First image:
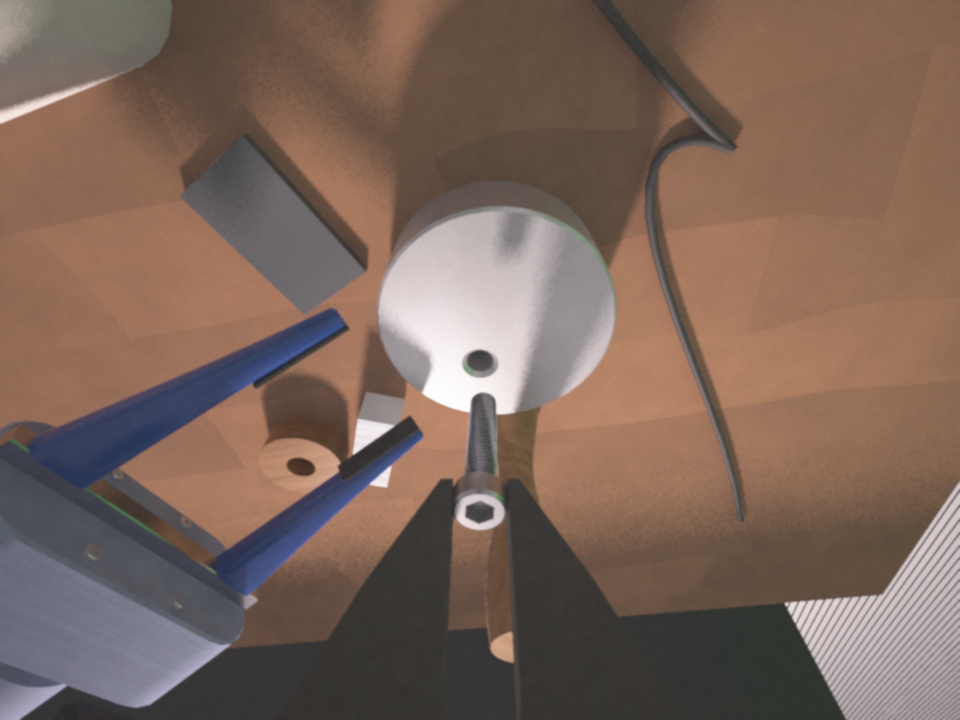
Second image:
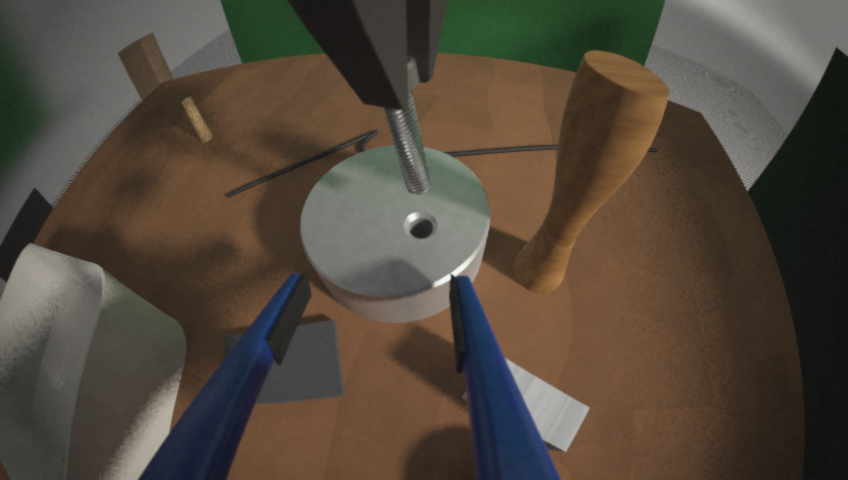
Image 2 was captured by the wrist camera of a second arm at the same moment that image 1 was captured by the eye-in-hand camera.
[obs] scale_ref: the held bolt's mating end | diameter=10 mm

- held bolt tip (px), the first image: (483, 402)
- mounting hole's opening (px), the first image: (480, 363)
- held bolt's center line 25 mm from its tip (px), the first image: (481, 446)
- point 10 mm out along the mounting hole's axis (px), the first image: (480, 378)
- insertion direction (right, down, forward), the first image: [0.00, -0.59, 0.81]
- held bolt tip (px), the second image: (418, 186)
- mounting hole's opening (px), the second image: (420, 225)
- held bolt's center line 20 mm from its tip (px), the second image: (409, 147)
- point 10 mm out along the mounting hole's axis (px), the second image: (419, 211)
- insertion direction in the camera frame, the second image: [0.03, 0.56, 0.83]
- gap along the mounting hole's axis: 24.2 mm
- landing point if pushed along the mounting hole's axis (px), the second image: (421, 223)
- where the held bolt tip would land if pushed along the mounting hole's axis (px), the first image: (483, 363)
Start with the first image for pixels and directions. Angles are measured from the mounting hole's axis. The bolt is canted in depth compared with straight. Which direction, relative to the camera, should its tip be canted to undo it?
Toward the camera
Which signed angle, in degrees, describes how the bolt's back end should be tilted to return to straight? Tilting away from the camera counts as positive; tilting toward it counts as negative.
+7°
